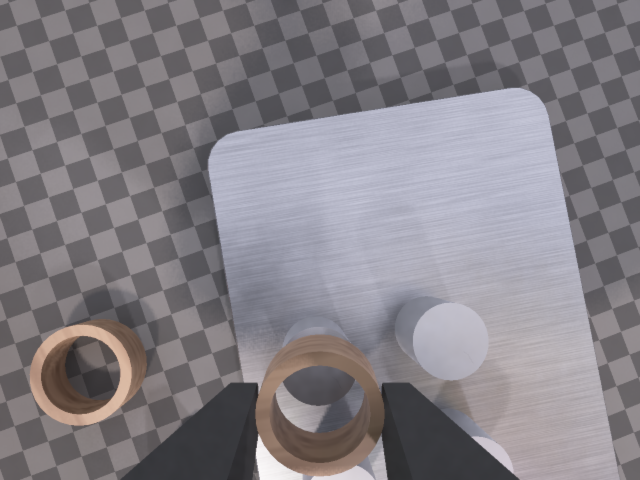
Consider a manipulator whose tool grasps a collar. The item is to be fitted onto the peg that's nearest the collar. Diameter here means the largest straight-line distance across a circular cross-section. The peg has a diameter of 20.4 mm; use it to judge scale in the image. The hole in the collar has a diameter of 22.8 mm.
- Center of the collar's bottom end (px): [319, 389]
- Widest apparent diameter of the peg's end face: 79 px
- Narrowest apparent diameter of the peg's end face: 77 px
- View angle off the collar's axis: 23°
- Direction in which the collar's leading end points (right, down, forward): [0.00, -0.08, 1.00]
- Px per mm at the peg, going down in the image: 3.9
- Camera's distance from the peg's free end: 12.4 cm
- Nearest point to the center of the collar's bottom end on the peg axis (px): [319, 368]
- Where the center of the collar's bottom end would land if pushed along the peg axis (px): [319, 387]
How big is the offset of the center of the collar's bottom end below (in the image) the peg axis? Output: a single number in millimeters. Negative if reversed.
5.5
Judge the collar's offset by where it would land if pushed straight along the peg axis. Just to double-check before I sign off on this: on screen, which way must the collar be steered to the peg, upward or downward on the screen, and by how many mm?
Upward, 5.5 mm
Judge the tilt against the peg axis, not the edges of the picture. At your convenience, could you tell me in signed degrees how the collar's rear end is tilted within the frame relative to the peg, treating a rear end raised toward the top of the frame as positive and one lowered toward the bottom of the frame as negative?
-7°
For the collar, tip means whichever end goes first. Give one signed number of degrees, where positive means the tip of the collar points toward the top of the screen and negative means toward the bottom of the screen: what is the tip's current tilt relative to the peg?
7
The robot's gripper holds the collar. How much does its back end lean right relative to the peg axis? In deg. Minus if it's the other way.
-3
